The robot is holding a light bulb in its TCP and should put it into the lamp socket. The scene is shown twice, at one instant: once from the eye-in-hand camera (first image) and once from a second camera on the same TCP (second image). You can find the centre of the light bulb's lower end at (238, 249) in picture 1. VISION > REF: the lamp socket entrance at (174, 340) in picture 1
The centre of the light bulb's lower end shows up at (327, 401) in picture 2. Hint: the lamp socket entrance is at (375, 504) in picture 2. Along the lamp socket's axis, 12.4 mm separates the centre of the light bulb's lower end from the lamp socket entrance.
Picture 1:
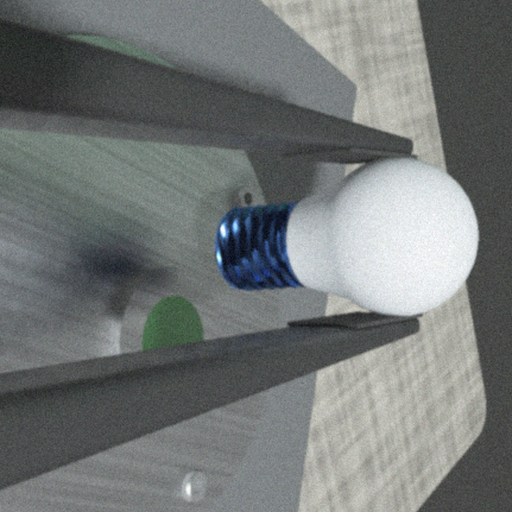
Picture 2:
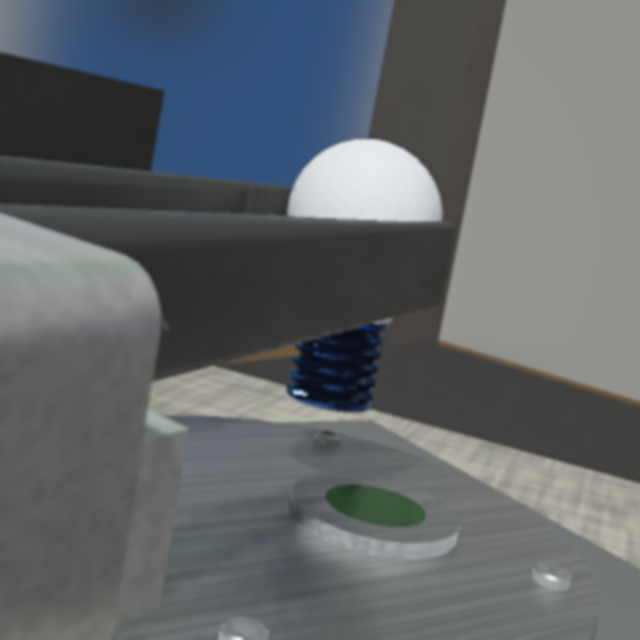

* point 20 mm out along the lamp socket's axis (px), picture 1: (254, 341)
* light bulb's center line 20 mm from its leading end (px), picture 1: (324, 242)
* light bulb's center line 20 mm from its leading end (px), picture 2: (348, 297)
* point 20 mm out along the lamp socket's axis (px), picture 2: (397, 393)
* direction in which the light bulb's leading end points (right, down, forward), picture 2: [-0.20, 0.98, 0.02]
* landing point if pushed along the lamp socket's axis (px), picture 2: (315, 464)
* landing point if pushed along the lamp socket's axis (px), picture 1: (190, 252)
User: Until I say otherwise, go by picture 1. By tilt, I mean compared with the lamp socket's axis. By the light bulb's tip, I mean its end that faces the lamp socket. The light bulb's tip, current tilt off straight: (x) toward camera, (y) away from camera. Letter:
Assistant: x
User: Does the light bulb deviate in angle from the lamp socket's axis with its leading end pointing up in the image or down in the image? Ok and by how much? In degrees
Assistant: 1° down
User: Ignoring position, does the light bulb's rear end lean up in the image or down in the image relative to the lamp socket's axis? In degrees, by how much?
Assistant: 1° up
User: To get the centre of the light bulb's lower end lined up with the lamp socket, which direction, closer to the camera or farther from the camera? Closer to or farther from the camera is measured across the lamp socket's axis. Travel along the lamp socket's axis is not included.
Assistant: closer
